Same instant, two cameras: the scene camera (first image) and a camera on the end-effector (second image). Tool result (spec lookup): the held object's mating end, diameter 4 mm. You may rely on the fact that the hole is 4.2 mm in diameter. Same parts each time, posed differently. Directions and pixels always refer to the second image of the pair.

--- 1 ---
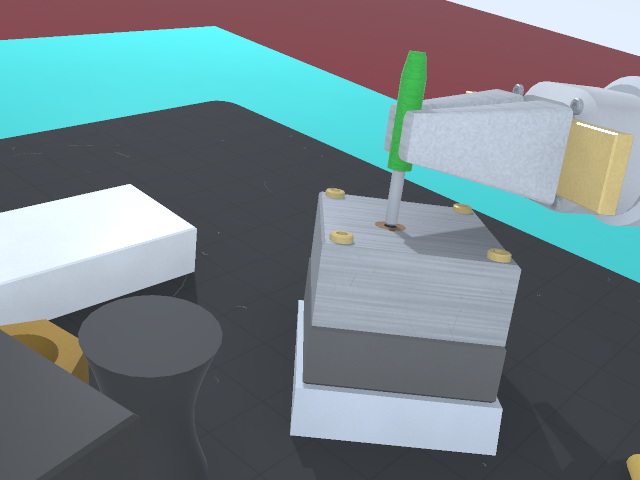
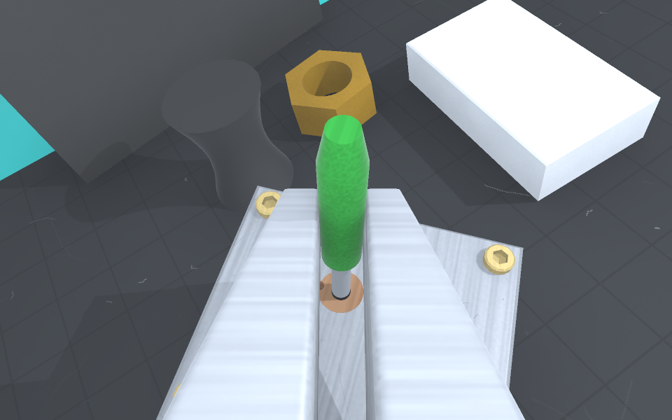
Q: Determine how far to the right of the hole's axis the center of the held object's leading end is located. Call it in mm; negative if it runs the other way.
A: 0.0
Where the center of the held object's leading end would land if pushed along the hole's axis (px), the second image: (340, 291)
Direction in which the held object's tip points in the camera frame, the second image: [0.00, 0.52, 0.85]

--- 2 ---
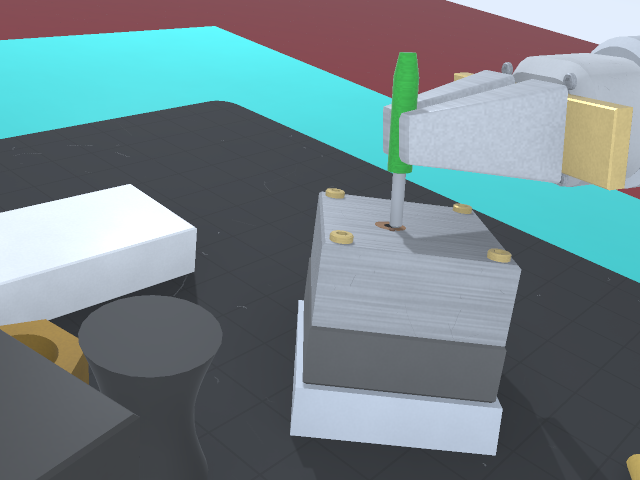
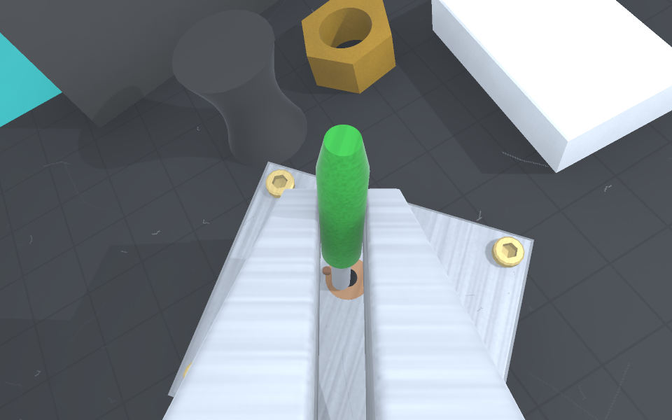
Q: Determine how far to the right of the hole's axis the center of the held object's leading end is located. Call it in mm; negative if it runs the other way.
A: -1.5
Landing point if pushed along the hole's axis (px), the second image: (340, 282)
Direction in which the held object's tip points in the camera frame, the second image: [0.00, 0.46, 0.89]

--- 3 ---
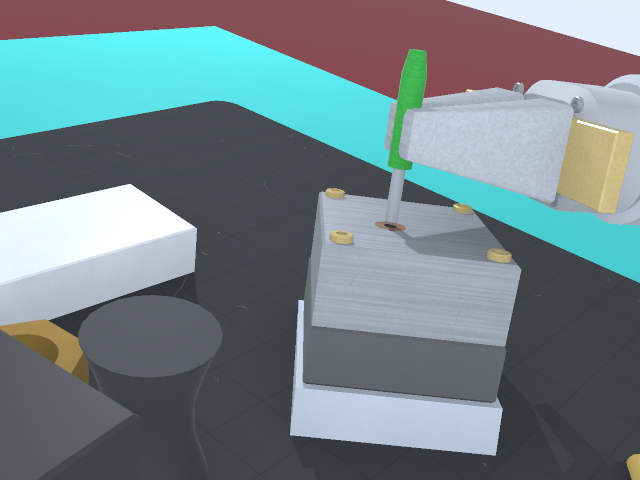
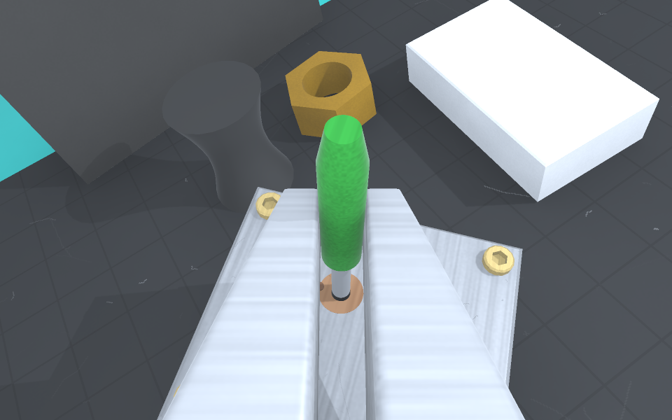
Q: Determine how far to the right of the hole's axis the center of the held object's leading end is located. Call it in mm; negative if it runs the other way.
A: 0.0
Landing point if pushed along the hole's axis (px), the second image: (340, 292)
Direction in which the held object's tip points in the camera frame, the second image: [0.00, 0.52, 0.85]

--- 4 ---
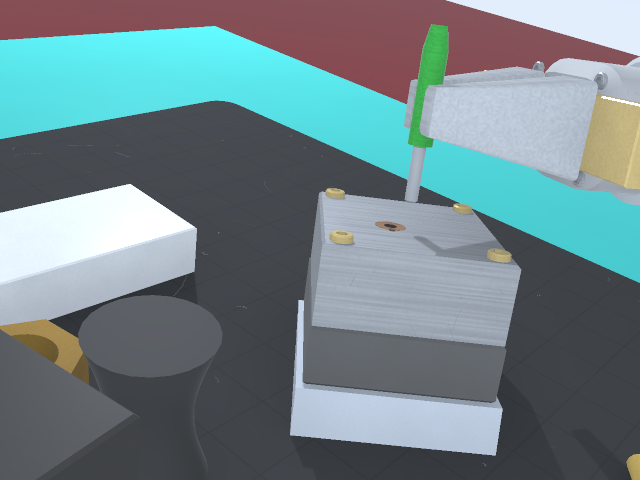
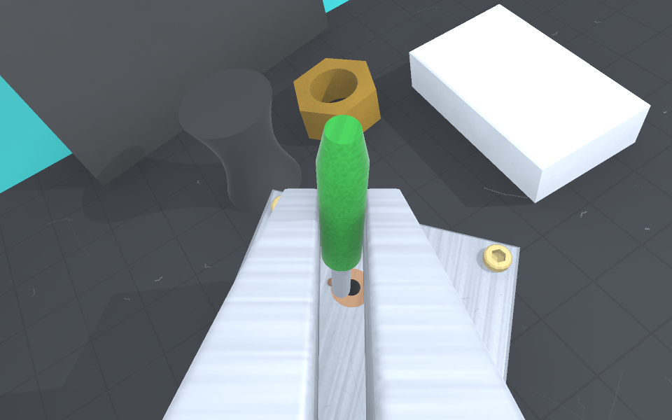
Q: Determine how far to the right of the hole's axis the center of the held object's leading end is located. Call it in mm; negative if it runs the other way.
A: -2.4
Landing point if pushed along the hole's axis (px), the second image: (340, 305)
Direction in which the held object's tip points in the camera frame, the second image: [0.00, 0.52, 0.85]

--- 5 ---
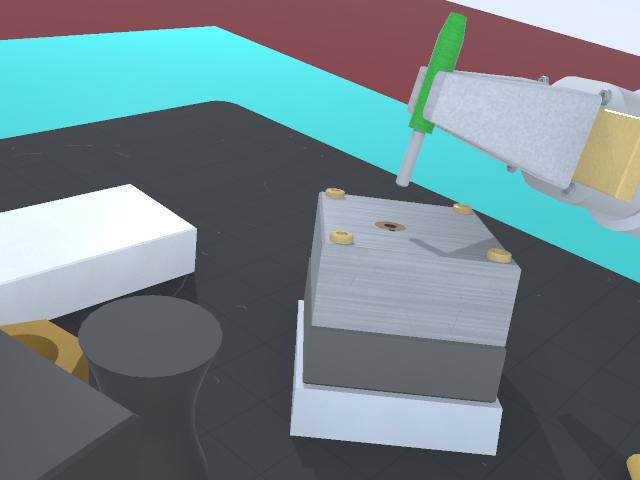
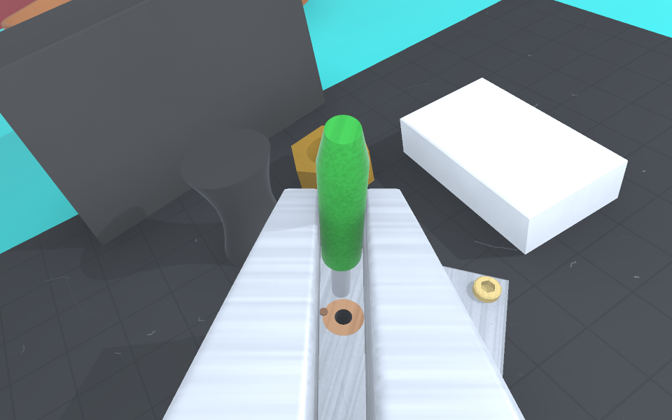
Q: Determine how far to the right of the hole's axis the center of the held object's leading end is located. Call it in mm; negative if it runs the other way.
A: -0.7
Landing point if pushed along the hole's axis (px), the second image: (340, 321)
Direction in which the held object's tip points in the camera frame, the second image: [0.00, 0.52, 0.85]

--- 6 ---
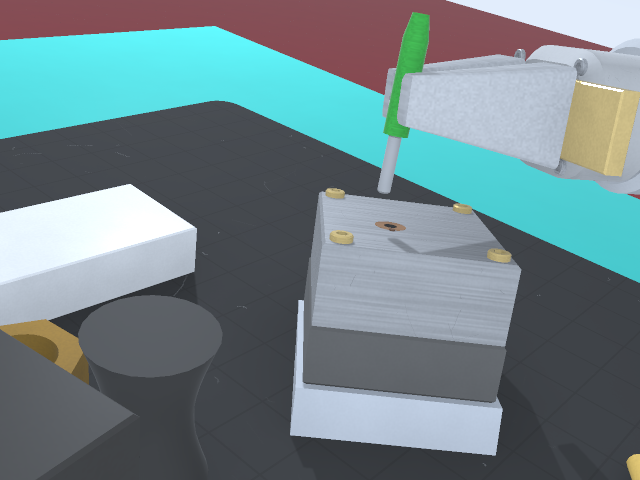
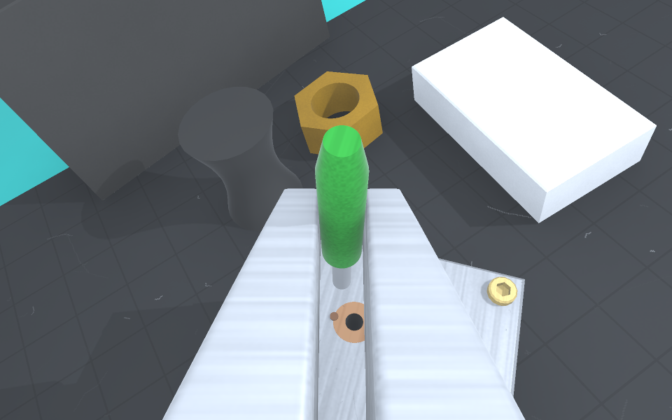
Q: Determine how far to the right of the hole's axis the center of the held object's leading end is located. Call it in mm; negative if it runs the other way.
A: -3.3
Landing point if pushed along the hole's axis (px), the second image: (341, 300)
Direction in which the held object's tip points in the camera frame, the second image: [0.01, 0.46, 0.89]
